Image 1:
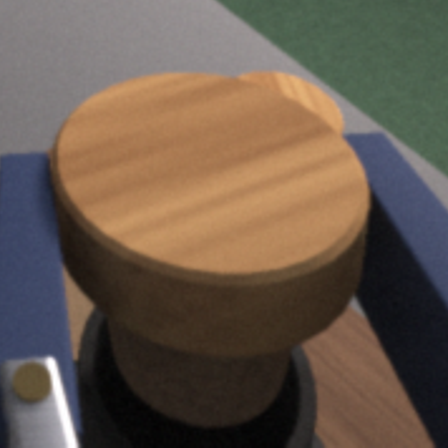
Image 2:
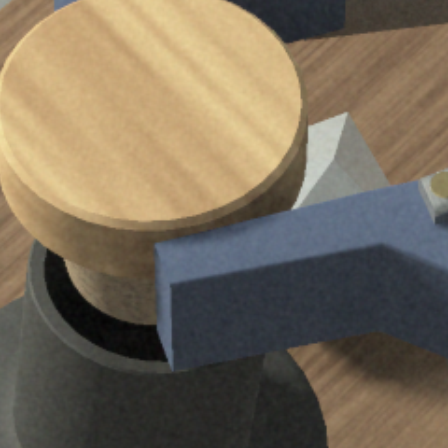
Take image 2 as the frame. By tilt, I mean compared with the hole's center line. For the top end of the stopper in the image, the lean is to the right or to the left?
left

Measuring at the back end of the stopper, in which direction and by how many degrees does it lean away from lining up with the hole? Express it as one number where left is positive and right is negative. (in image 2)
+6°

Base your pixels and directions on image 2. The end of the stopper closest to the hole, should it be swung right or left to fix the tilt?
It should be swung left.

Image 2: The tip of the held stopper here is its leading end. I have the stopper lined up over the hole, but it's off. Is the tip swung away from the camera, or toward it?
Away from the camera.

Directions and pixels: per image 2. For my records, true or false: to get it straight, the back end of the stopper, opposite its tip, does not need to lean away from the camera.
False

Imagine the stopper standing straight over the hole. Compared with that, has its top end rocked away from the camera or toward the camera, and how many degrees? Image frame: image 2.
Toward the camera, 3 degrees.
